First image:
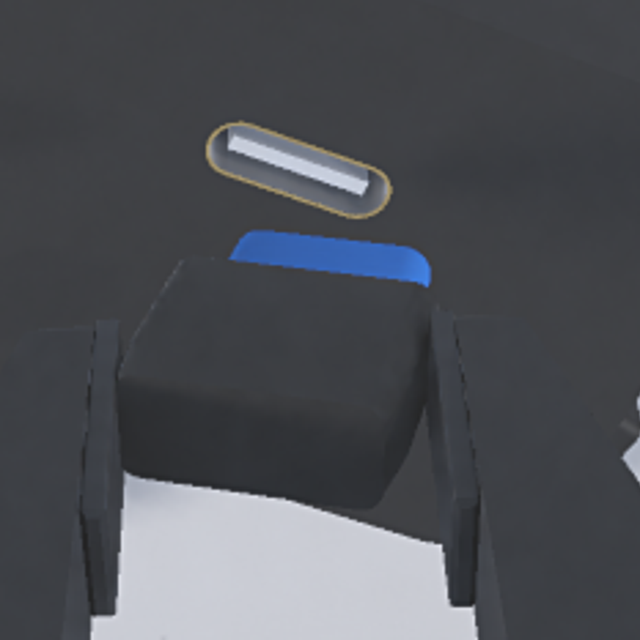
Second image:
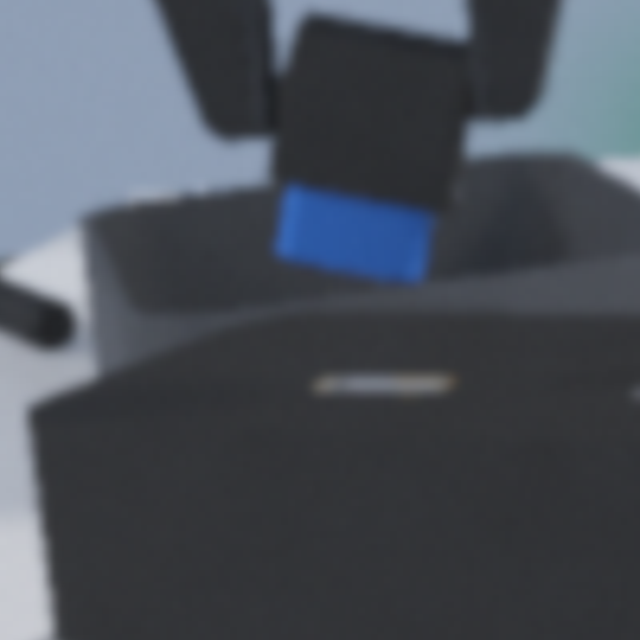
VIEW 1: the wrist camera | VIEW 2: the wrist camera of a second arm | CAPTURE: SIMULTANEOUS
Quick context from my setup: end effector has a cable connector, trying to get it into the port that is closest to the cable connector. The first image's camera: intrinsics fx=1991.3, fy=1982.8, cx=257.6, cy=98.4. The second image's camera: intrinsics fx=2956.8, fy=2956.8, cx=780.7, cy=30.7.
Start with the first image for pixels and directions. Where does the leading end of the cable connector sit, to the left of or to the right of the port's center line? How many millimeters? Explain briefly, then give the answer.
Leading end at (332, 262), port at (299, 170)
Gap along the axis ≈ 13.7 mm
Pushed straight in, it lands at (323, 167)
Its miss has a component of 24.9 px to the right
Scale that way ≈ 11.62 px/mm
Offset = 24.9 / 11.62 = 2.1 mm
=> Right, 2.1 mm
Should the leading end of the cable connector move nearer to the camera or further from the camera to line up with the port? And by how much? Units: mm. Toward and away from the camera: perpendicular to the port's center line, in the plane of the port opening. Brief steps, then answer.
The first image: leading end at (332, 262), port at (299, 170)
The second image: leading end at (350, 264), port at (382, 384)
Let g be the gap along the axis, d the offset away from the first image's camera, and s the offset to the right in the first image
s ≈ 2.1 mm
In the first image it looks 7.6 mm out along the axis: 0.56 g + 0.83 d - 0.01 s = 7.6
In the second image it looks 13.4 mm out along the axis: 0.98 g + 0.21 d + 0.02 s = 13.4
Solving: g = 13.6 mm, d = 0.0 mm
=> 0.0 mm
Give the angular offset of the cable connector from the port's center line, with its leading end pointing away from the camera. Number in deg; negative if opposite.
9
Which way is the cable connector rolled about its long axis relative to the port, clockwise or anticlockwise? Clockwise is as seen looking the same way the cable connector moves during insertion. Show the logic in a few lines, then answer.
Across its leading end, its midline runs from (238, 251) to (429, 273)
Matched to the port, that would run from (246, 216) to (419, 309)
So it's rolled about 25° anticlockwise
=> Anticlockwise
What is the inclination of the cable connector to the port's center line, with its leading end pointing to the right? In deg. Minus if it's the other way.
16
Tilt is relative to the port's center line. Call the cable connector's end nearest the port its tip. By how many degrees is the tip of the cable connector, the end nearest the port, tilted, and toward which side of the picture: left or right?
16° to the right
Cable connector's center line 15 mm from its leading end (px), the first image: (287, 357)
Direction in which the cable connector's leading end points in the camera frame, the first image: [0.26, -0.39, 0.88]
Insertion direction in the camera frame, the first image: [-0.02, -0.53, 0.85]
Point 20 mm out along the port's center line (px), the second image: (363, 206)
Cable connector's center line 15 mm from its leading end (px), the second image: (371, 136)
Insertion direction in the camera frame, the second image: [0.09, 0.99, 0.11]
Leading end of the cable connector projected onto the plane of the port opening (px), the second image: (363, 386)
